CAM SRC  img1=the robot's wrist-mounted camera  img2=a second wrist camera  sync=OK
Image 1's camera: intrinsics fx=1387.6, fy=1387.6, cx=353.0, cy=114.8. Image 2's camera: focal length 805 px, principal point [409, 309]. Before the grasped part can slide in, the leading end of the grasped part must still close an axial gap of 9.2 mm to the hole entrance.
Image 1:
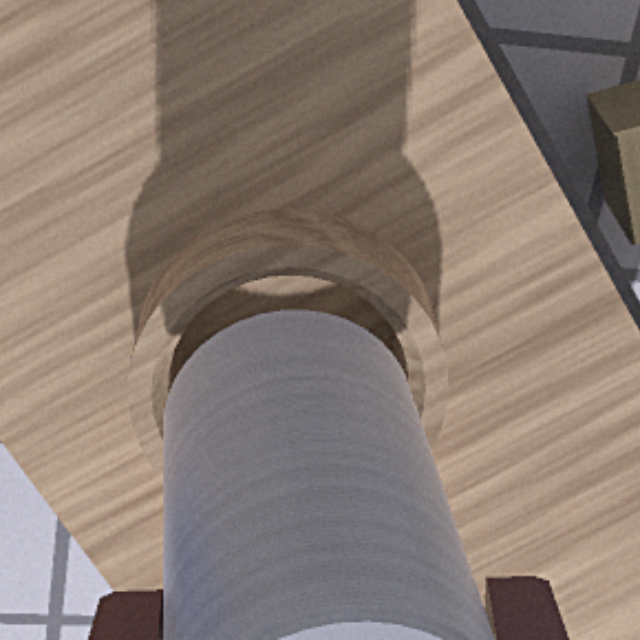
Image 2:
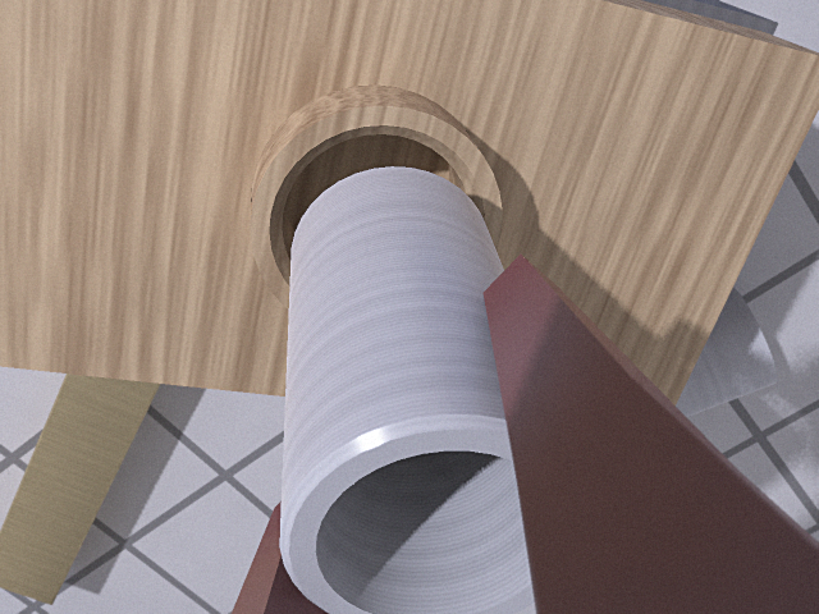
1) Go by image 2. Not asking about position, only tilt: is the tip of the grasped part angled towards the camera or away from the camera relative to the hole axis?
towards
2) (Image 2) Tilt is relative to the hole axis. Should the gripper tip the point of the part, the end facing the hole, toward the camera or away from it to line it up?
Away from it
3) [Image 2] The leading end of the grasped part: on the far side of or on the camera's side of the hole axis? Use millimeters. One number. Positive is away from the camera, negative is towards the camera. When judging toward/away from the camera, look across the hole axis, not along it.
1
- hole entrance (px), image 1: [289, 393]
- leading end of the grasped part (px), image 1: [289, 423]
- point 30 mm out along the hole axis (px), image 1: [292, 533]
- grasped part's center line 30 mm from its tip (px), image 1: [315, 579]
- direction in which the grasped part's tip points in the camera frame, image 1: [-0.13, -0.31, 0.94]
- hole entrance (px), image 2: [379, 231]
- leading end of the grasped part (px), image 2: [391, 260]
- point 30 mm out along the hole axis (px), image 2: [407, 327]
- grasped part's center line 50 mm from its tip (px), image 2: [434, 505]
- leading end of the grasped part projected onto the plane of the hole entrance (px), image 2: [383, 234]
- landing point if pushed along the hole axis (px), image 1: [288, 386]
